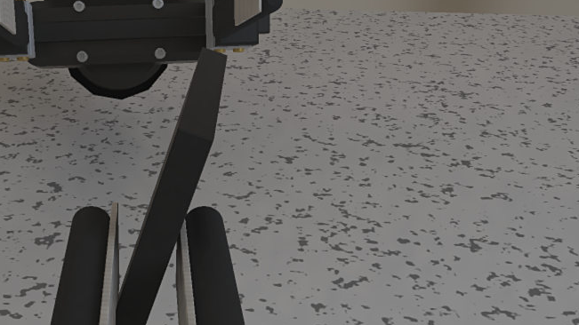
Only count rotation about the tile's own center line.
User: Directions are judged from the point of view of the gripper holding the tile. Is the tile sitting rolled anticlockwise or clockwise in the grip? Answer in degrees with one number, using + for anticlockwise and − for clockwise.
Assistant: -17

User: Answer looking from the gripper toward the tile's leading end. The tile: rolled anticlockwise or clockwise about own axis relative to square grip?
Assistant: Clockwise

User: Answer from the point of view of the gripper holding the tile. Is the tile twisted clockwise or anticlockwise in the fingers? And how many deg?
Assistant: Clockwise, 17°

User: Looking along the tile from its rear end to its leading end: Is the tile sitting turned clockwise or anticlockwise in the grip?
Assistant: Clockwise
